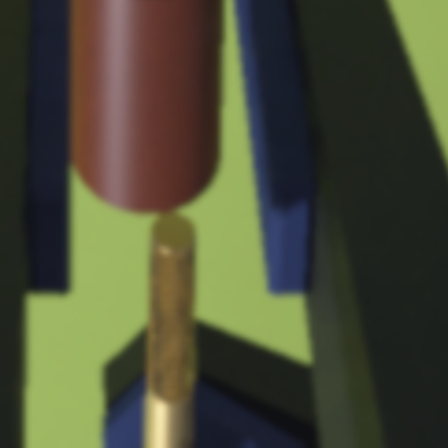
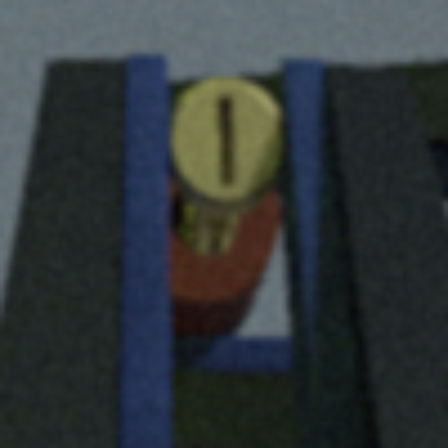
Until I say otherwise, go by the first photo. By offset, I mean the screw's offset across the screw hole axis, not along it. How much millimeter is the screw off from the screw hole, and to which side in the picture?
1.8 mm to the right

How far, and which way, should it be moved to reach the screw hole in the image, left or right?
1.8 mm left
